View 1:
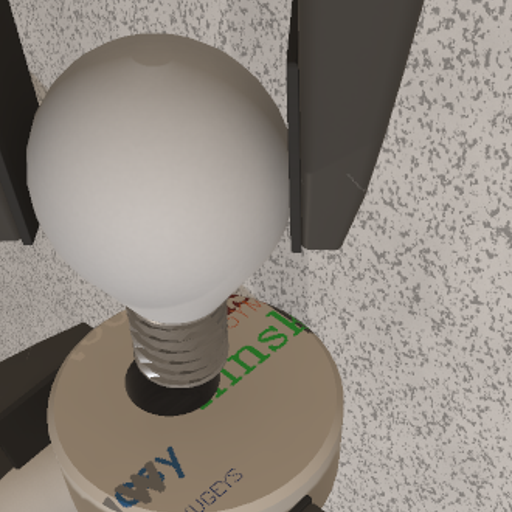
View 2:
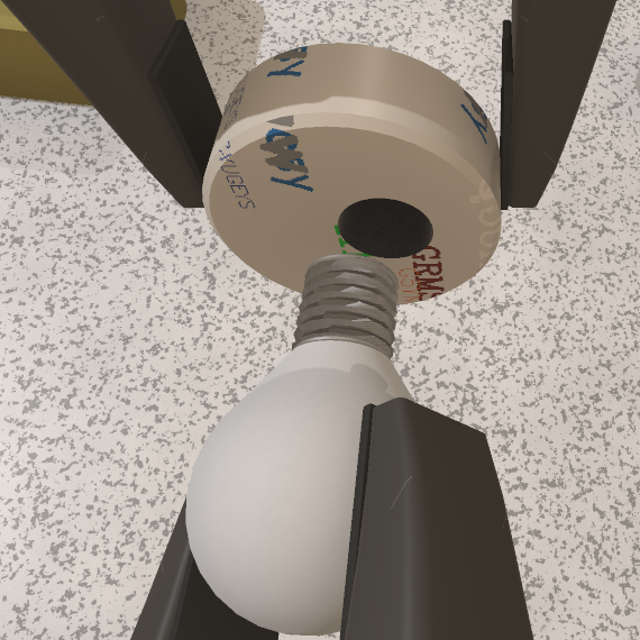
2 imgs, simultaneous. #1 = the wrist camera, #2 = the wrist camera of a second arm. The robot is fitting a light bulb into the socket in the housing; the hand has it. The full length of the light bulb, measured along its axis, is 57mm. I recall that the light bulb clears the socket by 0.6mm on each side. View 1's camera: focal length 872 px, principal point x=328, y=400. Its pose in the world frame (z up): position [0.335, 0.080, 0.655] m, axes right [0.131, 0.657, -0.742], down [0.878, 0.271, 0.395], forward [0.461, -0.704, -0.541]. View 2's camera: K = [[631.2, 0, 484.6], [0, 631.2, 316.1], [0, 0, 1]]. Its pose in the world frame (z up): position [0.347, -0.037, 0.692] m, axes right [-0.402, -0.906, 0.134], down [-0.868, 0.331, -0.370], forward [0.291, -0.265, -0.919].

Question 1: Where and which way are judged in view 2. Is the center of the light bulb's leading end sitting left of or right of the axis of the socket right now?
Left
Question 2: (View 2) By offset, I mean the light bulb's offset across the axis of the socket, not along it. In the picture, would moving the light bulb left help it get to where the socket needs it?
No
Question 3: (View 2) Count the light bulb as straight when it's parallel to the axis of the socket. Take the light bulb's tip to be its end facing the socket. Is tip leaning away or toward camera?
toward
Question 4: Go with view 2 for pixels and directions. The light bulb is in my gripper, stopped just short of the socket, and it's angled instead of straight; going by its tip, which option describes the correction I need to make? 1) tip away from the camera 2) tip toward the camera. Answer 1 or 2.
1
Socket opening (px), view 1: x=172, y=378
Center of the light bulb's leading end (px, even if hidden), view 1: x=182, y=354
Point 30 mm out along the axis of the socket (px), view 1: x=154, y=263
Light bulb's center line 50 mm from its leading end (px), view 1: x=158, y=106
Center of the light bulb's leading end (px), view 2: x=353, y=278
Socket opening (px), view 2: x=385, y=230
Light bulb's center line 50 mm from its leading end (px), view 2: x=313, y=575
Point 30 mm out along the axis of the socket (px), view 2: x=371, y=371
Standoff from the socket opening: 11.6 mm
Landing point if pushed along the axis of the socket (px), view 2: x=359, y=227
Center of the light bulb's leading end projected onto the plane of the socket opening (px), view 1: x=187, y=394
